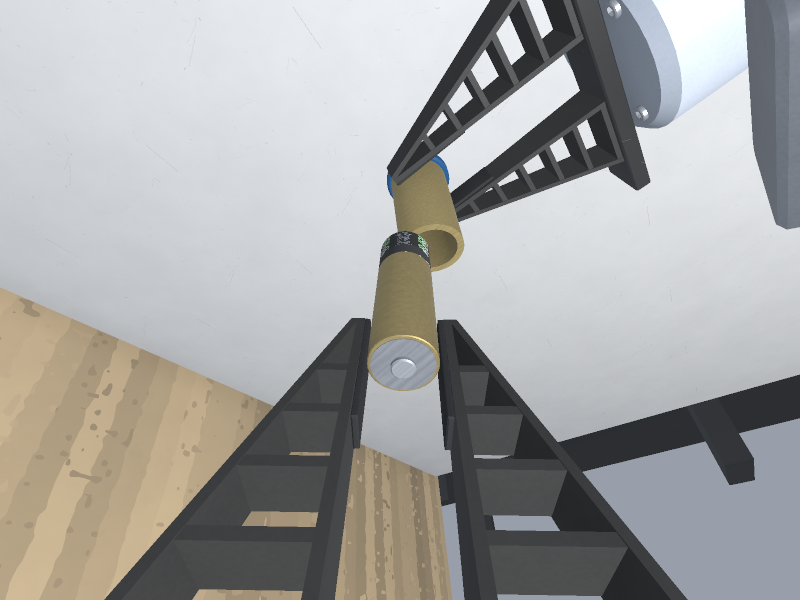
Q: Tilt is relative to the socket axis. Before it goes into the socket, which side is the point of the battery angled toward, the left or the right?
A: It's angled toward the right.

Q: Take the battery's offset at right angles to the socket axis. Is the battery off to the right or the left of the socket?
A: It's off to the left.

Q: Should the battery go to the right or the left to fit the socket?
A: It should go to the right.

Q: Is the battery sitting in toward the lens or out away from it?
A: in

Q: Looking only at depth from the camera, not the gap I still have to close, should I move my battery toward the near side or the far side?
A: Toward the far side.

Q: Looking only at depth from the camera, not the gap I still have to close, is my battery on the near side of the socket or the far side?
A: It's on the near side.

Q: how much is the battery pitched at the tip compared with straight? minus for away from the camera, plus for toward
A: -18°

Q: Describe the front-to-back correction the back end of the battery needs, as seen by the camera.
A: Leaning away from the camera
